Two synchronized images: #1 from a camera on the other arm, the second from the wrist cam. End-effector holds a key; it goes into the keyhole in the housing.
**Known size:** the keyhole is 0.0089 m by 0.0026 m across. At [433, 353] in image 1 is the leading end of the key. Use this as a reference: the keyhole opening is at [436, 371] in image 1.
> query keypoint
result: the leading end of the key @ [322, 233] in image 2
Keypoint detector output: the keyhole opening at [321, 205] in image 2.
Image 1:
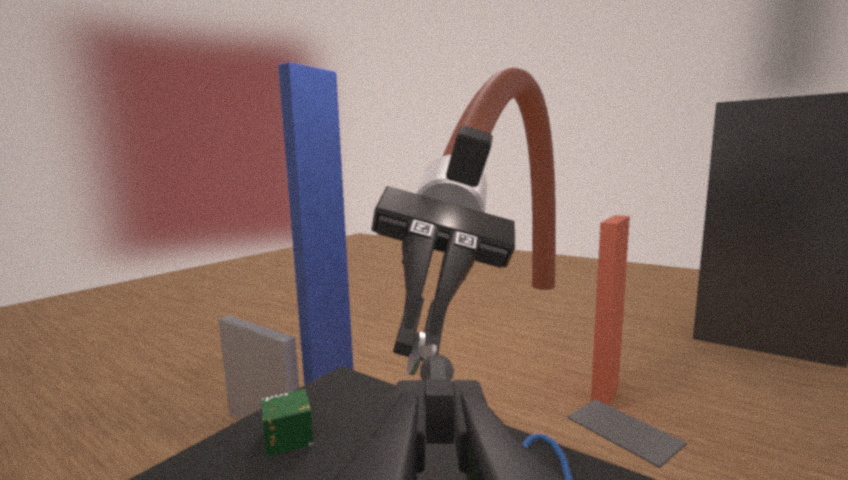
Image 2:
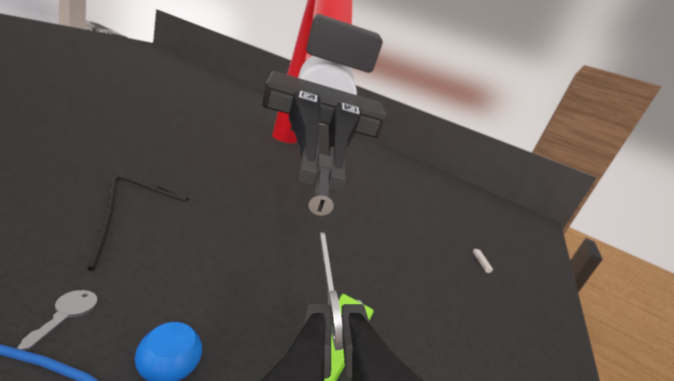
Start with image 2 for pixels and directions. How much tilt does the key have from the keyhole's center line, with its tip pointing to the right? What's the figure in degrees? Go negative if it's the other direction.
-9
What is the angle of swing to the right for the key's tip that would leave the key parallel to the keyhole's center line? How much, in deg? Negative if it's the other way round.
9
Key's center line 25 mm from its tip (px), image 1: [422, 353]
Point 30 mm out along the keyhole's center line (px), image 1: [435, 352]
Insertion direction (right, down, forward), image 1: [0.00, 0.00, -1.00]
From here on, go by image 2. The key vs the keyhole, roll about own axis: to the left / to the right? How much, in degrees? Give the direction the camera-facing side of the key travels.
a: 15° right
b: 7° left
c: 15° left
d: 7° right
c
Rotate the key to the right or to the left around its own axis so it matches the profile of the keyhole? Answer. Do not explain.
Right
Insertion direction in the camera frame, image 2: [-0.02, -0.57, 0.82]
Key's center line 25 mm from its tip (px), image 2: [328, 278]
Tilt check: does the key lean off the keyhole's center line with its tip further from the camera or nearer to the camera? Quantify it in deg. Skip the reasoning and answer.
17° nearer
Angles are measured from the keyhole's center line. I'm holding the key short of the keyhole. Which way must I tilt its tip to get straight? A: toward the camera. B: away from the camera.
B
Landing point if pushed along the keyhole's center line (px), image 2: [323, 204]
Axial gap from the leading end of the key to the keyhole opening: 25.2 mm
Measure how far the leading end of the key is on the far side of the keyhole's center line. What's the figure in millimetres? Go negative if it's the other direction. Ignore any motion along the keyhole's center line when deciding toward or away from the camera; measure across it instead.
-0.6
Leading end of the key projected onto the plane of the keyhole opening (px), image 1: [434, 369]
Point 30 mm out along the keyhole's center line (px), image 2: [319, 240]
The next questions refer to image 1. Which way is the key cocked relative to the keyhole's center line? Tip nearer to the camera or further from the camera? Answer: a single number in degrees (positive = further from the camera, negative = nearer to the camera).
-14
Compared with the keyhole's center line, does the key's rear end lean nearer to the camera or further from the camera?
Further
